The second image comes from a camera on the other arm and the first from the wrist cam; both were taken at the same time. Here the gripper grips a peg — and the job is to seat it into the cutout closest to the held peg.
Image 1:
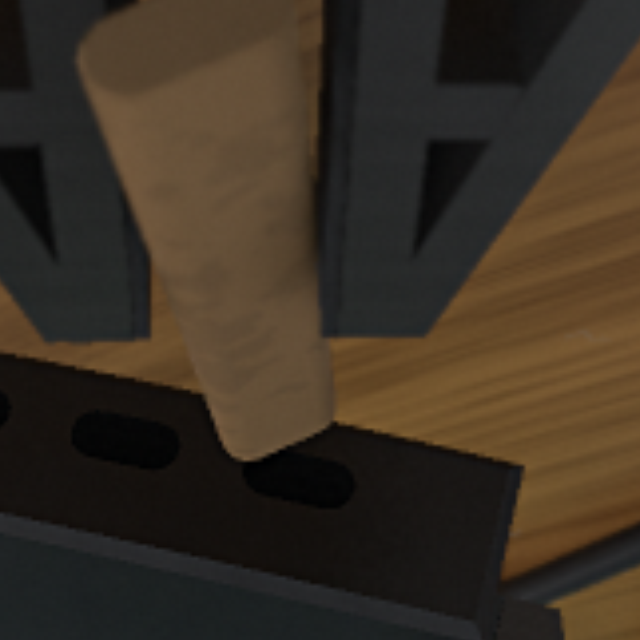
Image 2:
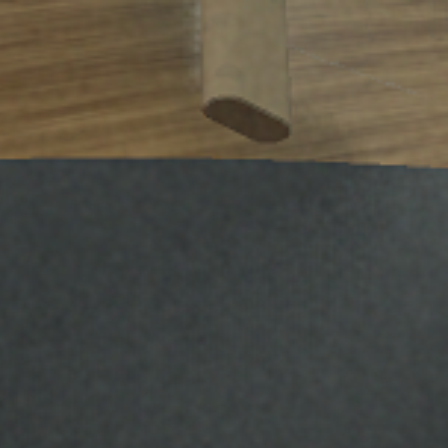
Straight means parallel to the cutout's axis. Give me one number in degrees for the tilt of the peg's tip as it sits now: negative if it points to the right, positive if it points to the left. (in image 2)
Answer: +2°
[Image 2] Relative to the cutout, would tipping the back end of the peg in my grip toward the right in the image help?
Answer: No
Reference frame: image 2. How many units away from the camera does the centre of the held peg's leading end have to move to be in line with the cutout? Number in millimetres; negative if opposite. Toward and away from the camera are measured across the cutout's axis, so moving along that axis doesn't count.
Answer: 1.4
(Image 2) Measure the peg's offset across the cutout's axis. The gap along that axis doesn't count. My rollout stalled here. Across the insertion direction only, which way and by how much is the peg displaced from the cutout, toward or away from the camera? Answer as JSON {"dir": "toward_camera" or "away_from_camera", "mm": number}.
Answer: {"dir": "toward_camera", "mm": 1.4}
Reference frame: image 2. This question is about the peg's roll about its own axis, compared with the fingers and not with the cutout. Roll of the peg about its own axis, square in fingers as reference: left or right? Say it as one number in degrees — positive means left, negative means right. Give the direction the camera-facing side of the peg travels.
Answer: -23
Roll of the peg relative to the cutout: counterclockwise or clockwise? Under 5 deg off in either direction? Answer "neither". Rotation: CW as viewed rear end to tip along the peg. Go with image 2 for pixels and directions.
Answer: counterclockwise
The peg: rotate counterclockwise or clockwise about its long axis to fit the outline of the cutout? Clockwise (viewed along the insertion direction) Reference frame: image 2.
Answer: clockwise
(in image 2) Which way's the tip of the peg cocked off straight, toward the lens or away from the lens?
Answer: Away
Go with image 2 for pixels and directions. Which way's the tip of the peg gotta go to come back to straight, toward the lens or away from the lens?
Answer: Toward
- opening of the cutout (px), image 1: (299, 478)
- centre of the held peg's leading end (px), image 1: (278, 420)
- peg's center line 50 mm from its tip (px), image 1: (206, 116)
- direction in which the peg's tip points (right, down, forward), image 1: [0.09, 0.06, 0.99]
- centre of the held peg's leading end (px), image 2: (247, 121)
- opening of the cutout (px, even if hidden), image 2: (269, 236)
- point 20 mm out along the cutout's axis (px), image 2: (253, 63)
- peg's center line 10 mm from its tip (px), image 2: (244, 24)
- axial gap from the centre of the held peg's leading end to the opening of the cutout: 11.1 mm
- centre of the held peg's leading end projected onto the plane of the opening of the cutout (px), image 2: (256, 223)
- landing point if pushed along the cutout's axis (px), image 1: (280, 490)
